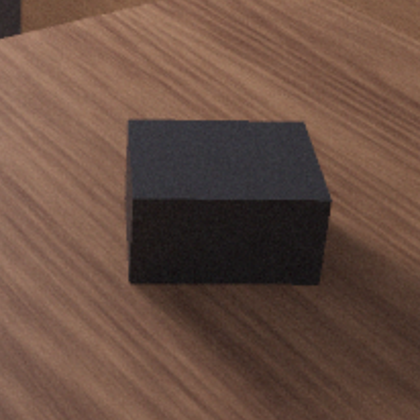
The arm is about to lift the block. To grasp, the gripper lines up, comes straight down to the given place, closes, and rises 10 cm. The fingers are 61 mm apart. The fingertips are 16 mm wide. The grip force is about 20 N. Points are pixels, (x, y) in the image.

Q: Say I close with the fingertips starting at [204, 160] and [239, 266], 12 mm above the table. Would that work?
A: Yes.
